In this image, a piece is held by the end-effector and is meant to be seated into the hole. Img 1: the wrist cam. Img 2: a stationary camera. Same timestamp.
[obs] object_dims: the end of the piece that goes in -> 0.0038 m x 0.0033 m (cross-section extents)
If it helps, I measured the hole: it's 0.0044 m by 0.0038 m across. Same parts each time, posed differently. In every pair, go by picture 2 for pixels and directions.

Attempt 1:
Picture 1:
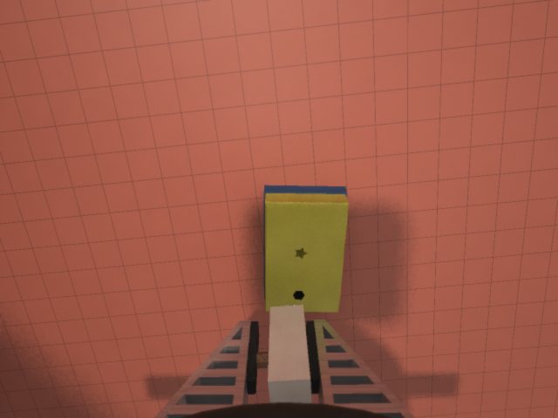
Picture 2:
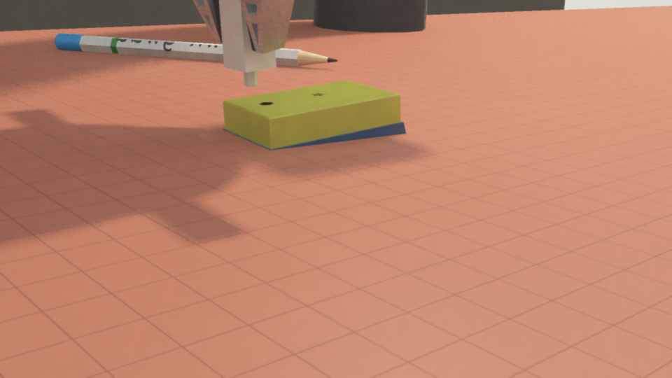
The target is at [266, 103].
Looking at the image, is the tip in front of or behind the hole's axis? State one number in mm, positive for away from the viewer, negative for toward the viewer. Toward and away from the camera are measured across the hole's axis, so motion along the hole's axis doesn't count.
2.6
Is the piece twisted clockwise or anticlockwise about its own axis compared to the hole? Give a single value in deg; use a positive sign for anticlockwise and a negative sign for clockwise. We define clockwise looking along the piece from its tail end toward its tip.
5
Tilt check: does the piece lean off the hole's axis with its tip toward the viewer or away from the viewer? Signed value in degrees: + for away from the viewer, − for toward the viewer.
0
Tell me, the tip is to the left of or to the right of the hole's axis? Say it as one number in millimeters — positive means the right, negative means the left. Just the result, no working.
-3.9
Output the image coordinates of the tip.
[251, 85]
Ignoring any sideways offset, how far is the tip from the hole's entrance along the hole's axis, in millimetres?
4.8 mm

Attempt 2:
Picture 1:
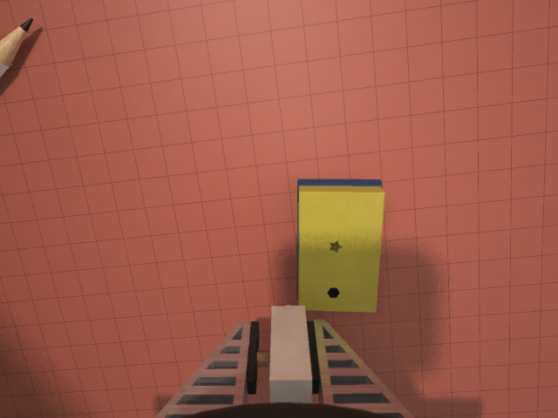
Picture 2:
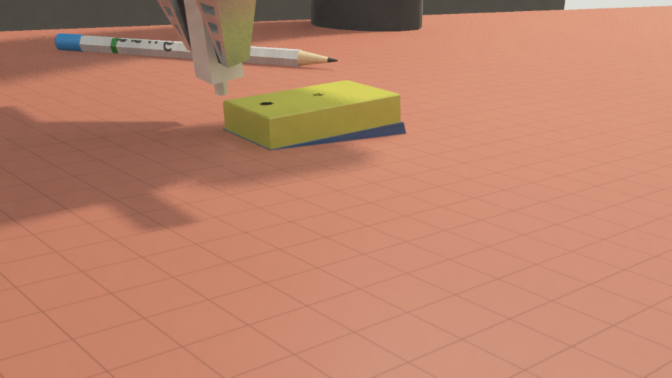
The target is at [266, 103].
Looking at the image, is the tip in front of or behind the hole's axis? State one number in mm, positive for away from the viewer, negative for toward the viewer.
11.3
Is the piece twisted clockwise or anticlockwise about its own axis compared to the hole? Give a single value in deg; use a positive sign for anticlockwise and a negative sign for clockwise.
0
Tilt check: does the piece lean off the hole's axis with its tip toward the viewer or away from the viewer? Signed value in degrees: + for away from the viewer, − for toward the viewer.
6
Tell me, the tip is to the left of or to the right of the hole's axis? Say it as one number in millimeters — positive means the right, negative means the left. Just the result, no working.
-12.4
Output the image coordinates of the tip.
[221, 93]
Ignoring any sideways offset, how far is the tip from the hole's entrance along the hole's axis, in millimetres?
1.1 mm

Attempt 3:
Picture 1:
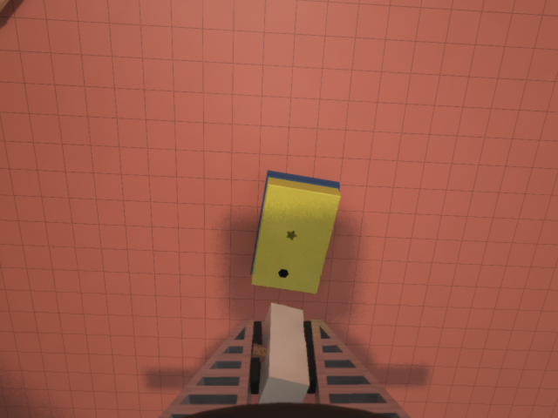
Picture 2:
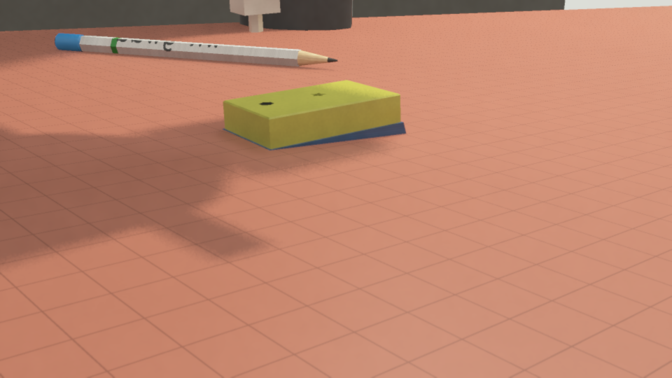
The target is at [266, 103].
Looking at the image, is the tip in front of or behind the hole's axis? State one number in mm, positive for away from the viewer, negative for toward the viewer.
-0.6
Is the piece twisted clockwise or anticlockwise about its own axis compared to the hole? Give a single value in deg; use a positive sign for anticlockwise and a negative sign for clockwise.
-7
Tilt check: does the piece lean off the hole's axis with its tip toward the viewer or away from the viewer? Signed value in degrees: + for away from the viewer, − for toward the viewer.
0
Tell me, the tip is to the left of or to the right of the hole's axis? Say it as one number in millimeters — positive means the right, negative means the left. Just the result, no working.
-1.5
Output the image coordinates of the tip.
[256, 31]
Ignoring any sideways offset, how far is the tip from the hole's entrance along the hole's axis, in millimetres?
20.2 mm

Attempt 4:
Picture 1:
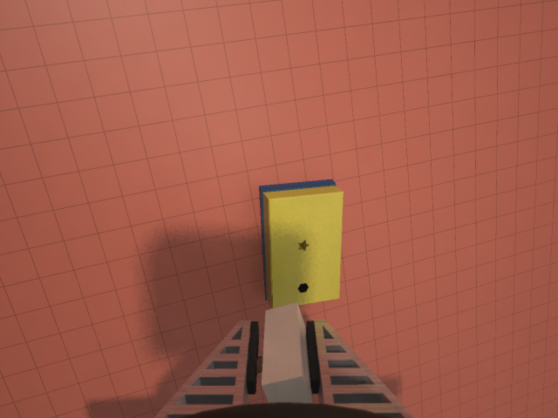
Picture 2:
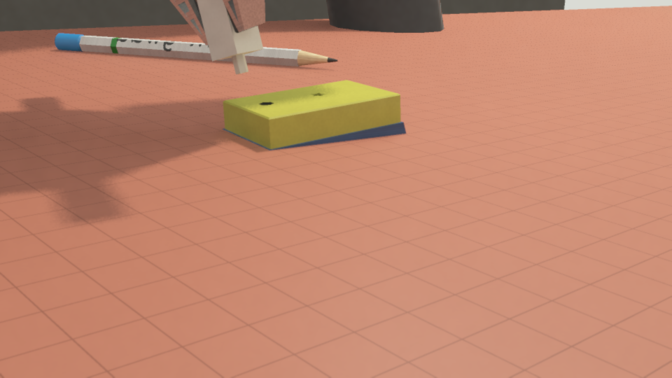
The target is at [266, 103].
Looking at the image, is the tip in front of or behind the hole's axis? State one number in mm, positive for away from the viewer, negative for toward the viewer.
7.1
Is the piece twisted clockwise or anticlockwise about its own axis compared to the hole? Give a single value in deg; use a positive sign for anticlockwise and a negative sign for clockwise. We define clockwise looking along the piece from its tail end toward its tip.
16
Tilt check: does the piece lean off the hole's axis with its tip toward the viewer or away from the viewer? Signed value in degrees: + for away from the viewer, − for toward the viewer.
-12
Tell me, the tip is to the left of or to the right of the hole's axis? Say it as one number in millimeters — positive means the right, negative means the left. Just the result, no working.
-6.2
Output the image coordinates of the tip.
[242, 73]
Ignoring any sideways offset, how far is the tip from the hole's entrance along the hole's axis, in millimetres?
7.6 mm
